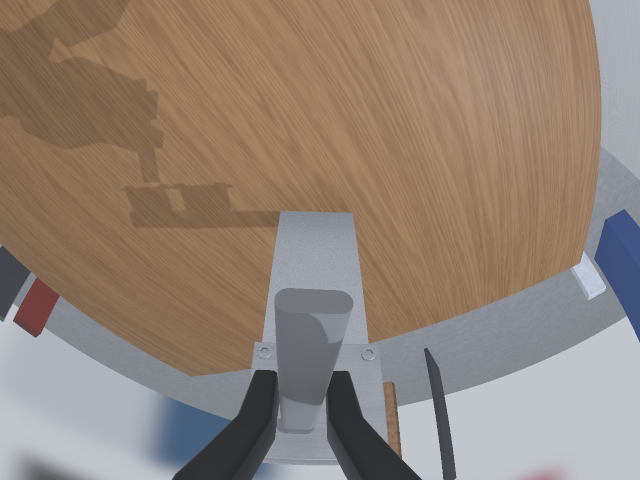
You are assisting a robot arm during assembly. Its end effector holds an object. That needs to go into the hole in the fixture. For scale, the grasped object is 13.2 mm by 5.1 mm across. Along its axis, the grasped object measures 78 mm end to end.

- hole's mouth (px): (295, 425)
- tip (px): (298, 423)
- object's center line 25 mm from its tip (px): (300, 403)
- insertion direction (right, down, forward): [-0.03, 0.72, 0.70]

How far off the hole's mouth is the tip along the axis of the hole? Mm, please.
Hard to tell when looking along the axis: roughly 1 to 14 mm. A look from the side would settle it.
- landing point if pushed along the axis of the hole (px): (298, 424)

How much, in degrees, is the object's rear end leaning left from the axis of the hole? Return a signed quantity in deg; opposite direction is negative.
-3

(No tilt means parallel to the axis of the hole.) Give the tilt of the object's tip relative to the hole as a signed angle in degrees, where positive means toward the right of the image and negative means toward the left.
-3°

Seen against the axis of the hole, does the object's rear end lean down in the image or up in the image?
up

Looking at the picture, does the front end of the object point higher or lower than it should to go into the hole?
lower
